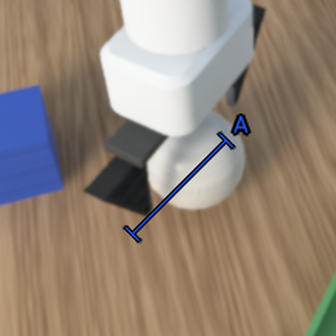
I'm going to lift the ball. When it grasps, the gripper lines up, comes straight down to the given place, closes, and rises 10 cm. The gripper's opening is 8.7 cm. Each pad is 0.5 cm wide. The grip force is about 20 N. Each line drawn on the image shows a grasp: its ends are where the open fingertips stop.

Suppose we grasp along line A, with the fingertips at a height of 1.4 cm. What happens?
It's held firmly, and lifts cleanly.
